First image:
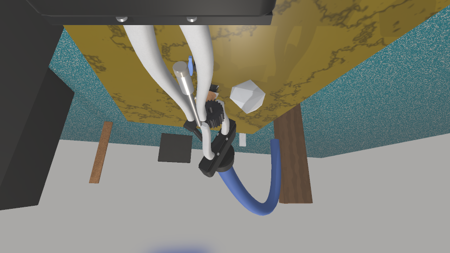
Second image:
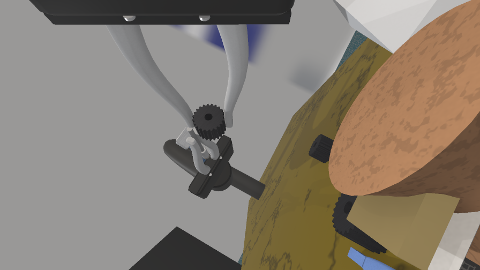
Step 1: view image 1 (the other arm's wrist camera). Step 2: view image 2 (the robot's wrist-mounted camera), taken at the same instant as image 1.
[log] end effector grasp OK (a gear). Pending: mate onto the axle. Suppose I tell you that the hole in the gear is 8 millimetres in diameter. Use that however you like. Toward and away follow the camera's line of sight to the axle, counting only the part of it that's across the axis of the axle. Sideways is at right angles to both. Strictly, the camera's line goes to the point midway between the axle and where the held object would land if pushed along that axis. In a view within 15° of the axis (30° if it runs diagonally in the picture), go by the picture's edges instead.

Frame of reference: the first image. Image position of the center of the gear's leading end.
(210, 110)
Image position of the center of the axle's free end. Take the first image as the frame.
(199, 124)
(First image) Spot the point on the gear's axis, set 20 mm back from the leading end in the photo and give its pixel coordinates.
(212, 117)
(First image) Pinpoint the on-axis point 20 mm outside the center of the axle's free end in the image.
(201, 131)
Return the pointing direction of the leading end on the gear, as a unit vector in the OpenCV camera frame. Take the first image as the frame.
[-0.05, -0.44, -0.90]
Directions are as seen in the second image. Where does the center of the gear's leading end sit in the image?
(211, 127)
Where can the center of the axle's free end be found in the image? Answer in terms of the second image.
(189, 128)
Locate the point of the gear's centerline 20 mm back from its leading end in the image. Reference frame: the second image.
(208, 117)
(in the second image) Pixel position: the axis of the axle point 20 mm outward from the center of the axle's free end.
(183, 120)
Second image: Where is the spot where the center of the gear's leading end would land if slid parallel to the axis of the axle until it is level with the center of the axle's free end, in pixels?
(212, 128)
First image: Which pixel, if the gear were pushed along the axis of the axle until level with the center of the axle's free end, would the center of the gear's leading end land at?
(210, 109)
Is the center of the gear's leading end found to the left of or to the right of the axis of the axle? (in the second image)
Right
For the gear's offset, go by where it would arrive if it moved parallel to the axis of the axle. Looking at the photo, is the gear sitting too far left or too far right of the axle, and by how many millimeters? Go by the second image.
Too far right, 22 mm
